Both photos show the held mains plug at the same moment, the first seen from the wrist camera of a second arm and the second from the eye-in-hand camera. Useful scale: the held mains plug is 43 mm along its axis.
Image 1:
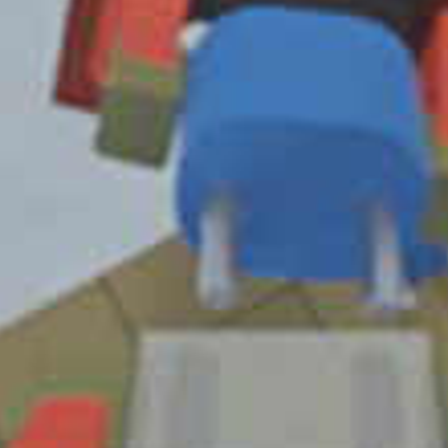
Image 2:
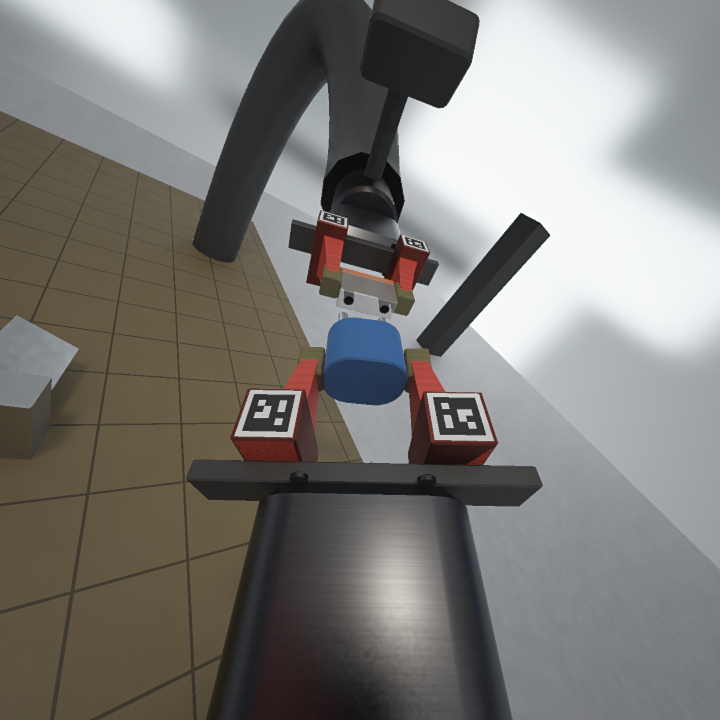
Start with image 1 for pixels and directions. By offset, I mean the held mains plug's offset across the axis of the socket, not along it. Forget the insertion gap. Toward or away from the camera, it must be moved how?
Toward the camera

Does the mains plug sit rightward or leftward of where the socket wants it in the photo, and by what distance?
Rightward, 2.0 mm

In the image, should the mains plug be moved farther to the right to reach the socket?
No

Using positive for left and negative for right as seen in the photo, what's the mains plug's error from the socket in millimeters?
-2.0 mm
